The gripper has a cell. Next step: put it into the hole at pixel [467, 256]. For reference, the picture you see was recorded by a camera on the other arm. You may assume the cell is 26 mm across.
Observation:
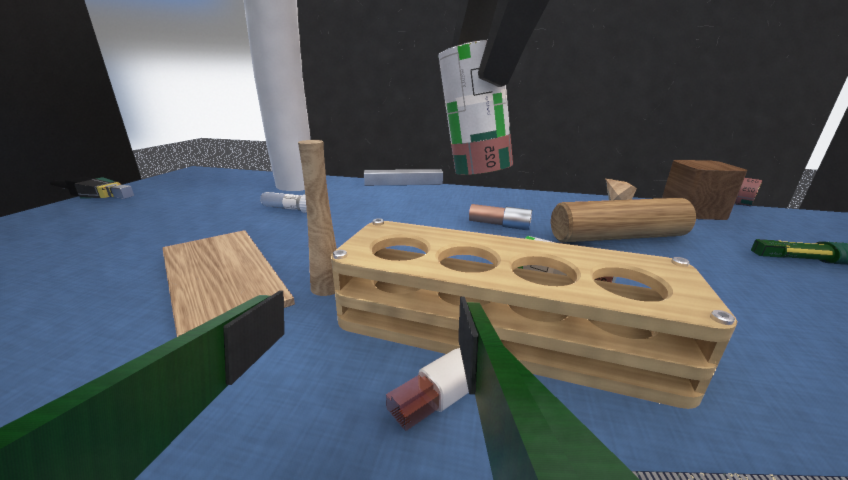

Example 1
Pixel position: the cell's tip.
[483, 168]

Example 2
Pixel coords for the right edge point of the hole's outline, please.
[498, 259]

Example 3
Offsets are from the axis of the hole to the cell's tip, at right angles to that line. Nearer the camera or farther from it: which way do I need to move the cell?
Nearer the camera.

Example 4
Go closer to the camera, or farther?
Closer.

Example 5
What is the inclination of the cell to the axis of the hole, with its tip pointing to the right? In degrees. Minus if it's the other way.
11

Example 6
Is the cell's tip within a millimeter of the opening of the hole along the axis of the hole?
no

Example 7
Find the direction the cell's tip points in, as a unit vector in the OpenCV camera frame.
[0.17, 0.93, 0.31]

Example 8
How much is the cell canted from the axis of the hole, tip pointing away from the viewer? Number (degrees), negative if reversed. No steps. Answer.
-4

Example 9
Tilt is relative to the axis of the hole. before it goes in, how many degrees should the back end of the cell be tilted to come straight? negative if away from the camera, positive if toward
+4°

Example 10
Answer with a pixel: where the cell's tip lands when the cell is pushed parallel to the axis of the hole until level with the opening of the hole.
[477, 241]
